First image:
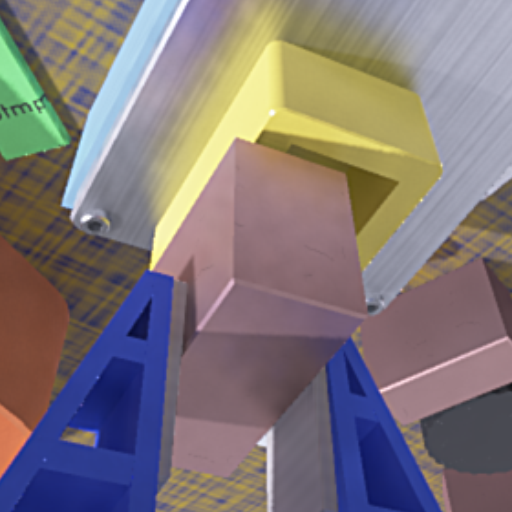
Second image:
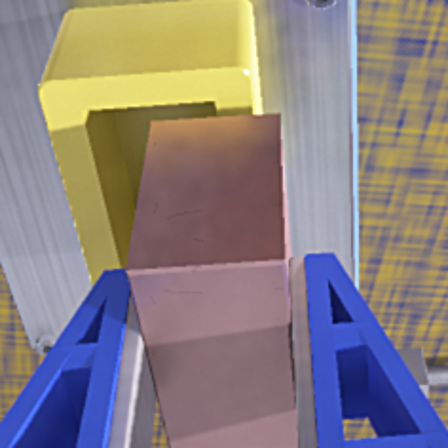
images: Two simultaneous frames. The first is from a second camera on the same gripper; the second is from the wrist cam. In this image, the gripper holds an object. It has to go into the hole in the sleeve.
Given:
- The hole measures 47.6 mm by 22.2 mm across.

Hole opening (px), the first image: (286, 246)
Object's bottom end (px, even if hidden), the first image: (233, 238)
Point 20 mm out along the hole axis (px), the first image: (290, 348)
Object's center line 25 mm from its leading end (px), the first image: (230, 376)
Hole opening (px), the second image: (167, 203)
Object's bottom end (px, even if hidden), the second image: (228, 211)
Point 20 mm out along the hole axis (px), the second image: (154, 311)
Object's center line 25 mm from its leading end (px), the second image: (223, 354)
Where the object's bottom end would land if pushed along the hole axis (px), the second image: (229, 200)
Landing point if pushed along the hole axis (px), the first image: (233, 228)
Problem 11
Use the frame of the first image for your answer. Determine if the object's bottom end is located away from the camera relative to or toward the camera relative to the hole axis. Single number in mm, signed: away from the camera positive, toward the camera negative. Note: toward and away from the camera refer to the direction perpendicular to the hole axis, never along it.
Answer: -5.4
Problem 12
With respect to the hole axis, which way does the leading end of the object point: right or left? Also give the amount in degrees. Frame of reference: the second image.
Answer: Right, 1°
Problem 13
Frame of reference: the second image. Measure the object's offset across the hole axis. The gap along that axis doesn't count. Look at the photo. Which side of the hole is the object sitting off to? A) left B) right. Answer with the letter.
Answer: B
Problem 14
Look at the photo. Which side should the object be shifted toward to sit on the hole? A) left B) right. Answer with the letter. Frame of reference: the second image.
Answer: A
